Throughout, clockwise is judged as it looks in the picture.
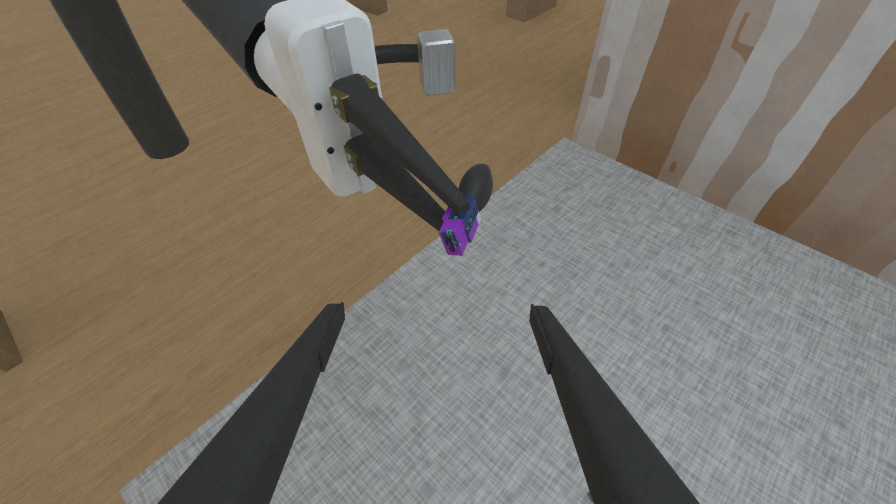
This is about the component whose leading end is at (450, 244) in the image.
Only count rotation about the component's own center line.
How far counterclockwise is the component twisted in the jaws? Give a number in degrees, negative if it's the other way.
16
